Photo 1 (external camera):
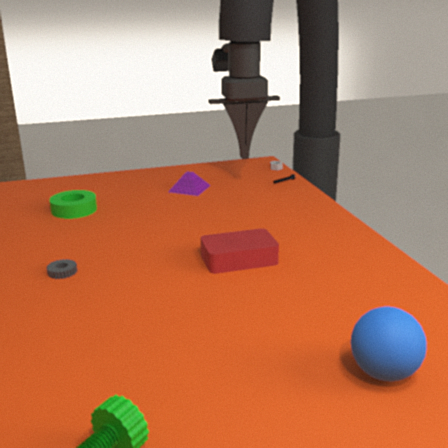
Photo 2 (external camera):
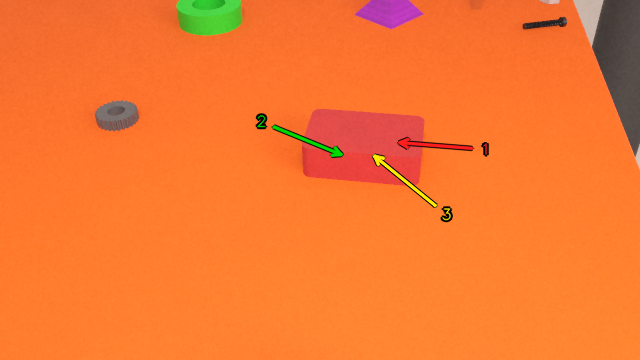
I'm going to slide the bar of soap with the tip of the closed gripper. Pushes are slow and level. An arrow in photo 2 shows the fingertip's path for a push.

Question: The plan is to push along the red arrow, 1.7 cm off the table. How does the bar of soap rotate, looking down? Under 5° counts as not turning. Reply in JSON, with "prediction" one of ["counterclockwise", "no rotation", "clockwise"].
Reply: {"prediction": "no rotation"}
